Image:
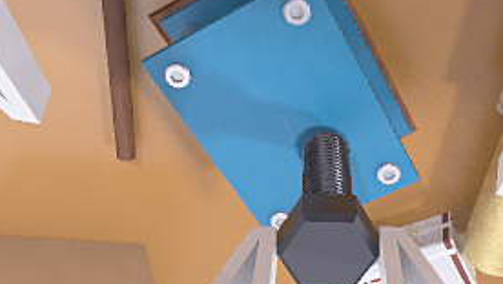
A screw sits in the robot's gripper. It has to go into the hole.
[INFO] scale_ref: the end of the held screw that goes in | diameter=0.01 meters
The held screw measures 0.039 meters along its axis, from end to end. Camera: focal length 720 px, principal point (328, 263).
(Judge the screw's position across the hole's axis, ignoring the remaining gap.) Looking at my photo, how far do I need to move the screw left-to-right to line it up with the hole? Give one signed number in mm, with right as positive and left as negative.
-1.1 mm

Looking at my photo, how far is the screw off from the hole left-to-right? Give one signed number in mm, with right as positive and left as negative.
+1.1 mm

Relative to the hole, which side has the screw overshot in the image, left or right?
Right

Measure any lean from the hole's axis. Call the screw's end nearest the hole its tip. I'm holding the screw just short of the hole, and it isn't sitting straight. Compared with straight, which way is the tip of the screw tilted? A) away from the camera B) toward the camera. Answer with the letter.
A

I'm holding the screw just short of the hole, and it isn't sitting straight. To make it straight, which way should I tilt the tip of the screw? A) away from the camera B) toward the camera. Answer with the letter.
B

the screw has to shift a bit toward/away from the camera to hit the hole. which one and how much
away, 4.0 mm
